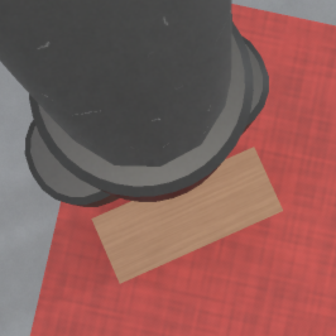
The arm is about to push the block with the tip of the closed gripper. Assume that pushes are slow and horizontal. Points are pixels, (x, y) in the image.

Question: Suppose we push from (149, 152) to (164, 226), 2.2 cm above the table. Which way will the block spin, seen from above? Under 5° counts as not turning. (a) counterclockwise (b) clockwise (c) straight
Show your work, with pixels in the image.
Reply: In the image, it goes mostly down.
The center of mass is at (186, 215).
The push's line passes left of the center of mass.
Pushing down, left of the center of mass, turns it counterclockwise.
Answer: a
